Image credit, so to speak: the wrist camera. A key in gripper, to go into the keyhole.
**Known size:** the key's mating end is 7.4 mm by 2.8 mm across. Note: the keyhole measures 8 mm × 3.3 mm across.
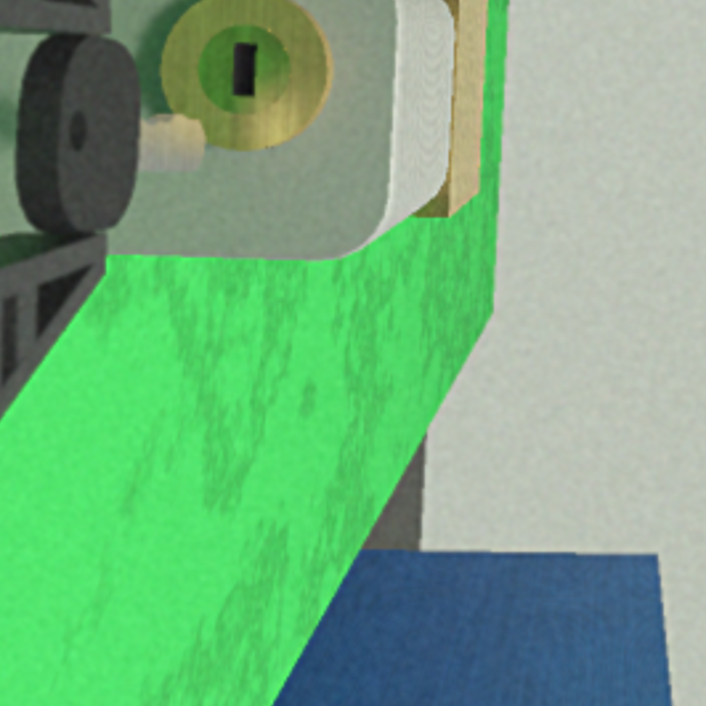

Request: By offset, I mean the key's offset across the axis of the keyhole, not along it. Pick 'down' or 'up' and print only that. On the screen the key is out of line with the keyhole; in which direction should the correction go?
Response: up
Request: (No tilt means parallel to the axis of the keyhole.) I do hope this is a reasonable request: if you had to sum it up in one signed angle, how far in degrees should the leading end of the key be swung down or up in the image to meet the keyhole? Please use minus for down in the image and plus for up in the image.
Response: +5.4°
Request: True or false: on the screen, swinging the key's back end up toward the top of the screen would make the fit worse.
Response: True
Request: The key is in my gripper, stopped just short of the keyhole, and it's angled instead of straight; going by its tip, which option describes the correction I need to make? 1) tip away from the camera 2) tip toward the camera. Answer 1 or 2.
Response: 2
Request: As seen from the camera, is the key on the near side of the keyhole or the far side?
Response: far
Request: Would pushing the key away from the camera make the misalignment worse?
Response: Yes
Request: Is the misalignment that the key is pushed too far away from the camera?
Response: Yes
